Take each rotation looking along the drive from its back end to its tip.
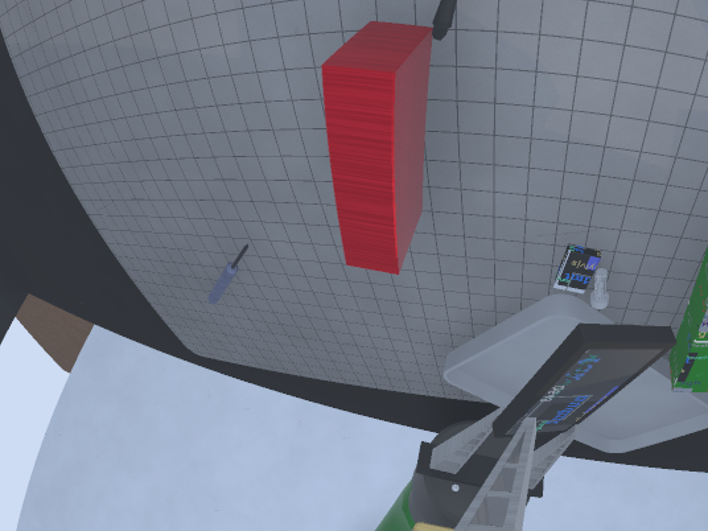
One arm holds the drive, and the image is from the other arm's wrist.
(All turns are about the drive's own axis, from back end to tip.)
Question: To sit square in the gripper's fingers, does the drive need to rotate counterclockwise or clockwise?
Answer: Counterclockwise

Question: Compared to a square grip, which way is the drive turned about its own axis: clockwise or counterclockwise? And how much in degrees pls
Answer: Clockwise, 17 degrees

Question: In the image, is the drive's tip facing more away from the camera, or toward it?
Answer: Toward
